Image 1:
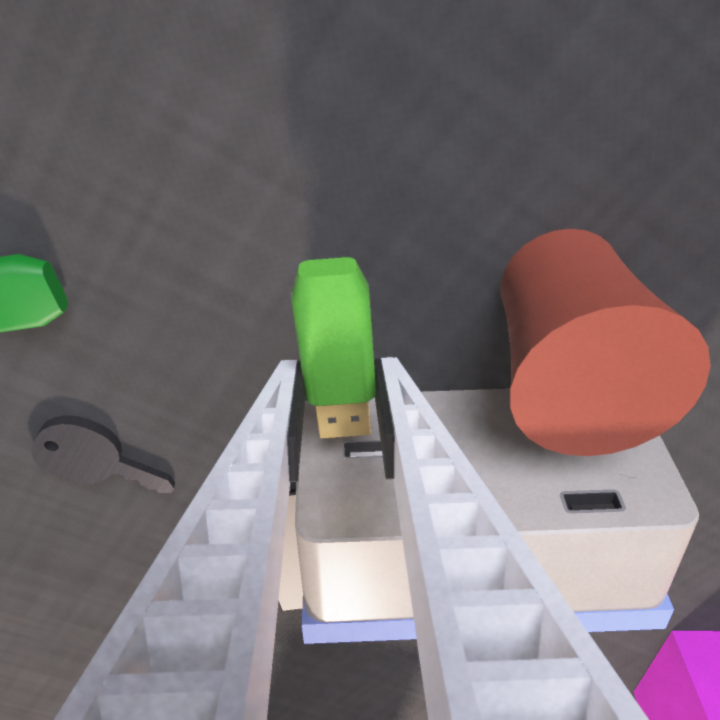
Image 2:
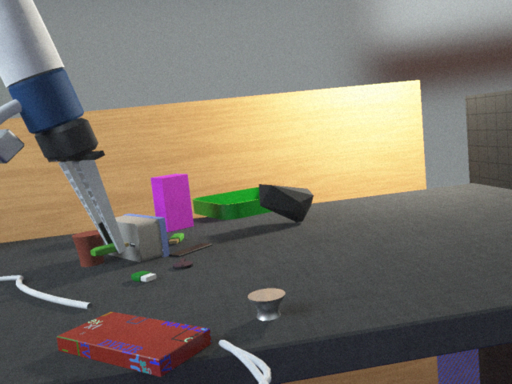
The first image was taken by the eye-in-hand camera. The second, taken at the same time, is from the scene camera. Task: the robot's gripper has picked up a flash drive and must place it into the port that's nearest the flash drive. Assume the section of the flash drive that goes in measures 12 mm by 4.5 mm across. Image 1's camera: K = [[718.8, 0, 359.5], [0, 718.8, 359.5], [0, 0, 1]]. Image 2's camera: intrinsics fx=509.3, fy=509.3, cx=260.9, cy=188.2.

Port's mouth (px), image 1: (369, 449)
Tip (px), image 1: (345, 430)
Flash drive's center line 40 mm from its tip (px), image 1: (329, 287)
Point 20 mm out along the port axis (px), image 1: (368, 388)
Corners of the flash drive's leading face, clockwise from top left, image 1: (320, 425), (370, 422), (371, 435), (319, 439)
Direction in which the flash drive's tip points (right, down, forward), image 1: [0.07, 0.78, 0.62]
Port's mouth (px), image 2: (132, 244)
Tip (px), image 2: (126, 244)
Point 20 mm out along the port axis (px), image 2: (117, 248)
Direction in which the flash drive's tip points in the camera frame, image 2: [0.69, -0.16, 0.71]
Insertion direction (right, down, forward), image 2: [0.72, -0.16, 0.68]
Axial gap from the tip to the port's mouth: 10.6 mm
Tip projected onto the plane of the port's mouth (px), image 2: (134, 242)
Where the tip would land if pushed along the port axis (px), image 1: (346, 461)
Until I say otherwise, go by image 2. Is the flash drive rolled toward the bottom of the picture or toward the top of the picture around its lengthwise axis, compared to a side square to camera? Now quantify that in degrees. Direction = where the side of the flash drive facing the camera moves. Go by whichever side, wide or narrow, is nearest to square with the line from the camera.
Hard to tell from this view: somewhere between 15° up and 33° down. A closer look or another angle would help.
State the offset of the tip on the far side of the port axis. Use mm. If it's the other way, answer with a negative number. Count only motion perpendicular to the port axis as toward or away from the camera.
-6.5
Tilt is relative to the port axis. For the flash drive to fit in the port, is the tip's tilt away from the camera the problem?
Yes
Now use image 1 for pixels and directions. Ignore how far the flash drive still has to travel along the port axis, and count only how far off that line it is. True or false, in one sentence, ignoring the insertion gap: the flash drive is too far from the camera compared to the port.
False, it is not too far from the camera.
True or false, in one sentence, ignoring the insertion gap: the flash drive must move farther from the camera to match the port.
True, it must move farther from the camera.
